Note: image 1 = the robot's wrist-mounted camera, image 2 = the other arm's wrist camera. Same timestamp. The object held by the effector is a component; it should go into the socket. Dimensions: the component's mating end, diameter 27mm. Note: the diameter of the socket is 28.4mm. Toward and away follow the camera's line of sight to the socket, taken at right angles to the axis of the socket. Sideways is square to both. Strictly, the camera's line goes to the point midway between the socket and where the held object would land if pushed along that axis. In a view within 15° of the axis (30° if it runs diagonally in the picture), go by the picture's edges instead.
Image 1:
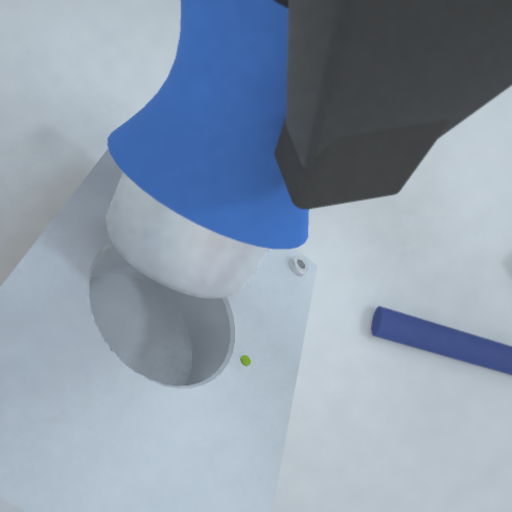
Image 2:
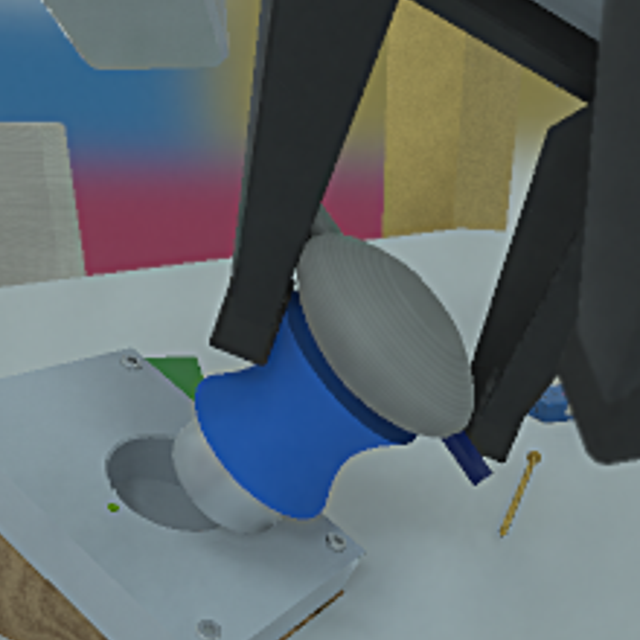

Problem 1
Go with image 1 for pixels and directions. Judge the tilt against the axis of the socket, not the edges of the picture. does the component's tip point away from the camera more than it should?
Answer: no

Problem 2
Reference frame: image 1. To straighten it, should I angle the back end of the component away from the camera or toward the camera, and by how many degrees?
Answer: Toward the camera, 13 degrees

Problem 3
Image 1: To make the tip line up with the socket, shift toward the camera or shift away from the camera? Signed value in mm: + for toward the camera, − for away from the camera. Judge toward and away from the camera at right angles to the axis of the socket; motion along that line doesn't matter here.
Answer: 7

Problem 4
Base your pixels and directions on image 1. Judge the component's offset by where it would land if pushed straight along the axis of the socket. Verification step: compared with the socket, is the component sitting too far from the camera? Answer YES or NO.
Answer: YES

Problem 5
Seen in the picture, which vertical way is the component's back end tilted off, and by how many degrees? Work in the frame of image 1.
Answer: Up, 16°

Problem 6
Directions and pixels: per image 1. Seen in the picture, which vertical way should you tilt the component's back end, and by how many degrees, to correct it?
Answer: Down, 16°
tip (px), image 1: (176, 249)
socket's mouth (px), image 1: (166, 306)
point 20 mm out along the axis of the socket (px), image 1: (238, 243)
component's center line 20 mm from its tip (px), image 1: (231, 143)
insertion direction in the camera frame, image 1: [-0.50, 0.44, 0.75]
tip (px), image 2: (223, 482)
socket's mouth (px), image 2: (177, 480)
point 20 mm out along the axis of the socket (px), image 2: (205, 406)
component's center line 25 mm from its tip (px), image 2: (305, 410)
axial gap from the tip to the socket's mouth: 5 mm
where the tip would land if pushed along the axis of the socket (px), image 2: (216, 498)
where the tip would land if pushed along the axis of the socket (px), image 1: (163, 263)

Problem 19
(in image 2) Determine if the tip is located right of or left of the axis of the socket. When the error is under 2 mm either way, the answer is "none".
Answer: right
